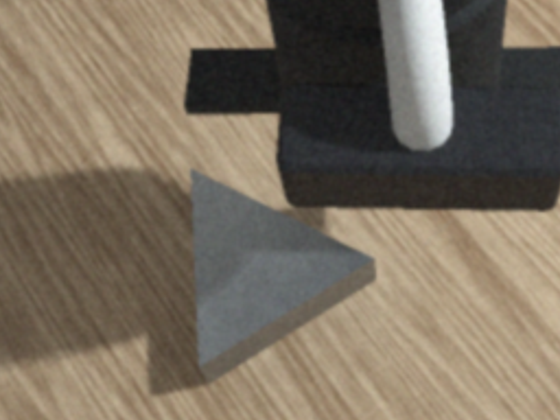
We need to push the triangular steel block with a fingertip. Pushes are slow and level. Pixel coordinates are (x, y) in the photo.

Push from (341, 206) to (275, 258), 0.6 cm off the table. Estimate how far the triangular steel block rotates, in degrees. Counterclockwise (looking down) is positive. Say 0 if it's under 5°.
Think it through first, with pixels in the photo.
In the photo, it goes mostly left.
The center of mass is at (257, 271). Projected to the push's height, it's at (259, 275).
The push's line passes through the center of mass.
Pushing left, through the center of mass, slides it with almost no turn.
Answer: 0
